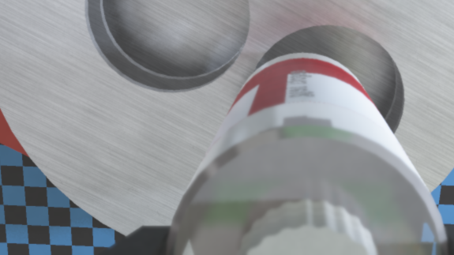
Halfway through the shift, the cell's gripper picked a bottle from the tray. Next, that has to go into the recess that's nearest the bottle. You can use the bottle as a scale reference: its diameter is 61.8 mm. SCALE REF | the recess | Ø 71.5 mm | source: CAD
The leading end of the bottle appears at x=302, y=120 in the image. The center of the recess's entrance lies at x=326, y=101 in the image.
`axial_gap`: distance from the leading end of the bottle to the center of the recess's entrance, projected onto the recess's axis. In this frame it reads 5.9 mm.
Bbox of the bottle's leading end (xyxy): [238, 57, 366, 182]
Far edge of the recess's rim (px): x=331, y=171
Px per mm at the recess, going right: 2.2
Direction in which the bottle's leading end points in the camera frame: [-0.01, -0.08, 1.00]
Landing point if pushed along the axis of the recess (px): x=302, y=115
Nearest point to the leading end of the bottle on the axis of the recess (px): x=327, y=106
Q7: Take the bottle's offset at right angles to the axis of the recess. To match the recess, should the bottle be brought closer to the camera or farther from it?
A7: Closer
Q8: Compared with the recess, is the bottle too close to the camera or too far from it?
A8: Too far
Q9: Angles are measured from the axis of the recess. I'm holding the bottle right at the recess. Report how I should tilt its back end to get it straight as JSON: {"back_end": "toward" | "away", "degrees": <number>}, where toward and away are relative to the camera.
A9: {"back_end": "away", "degrees": 9}
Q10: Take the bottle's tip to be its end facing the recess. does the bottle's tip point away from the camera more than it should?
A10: yes
